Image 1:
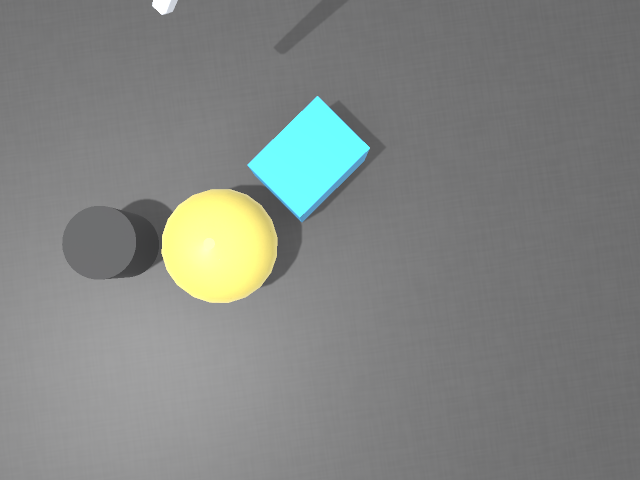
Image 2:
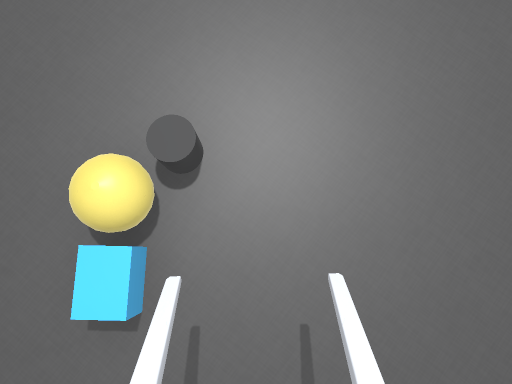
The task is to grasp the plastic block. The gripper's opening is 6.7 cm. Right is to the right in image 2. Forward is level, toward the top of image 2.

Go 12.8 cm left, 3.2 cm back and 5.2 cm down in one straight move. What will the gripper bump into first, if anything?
Nothing
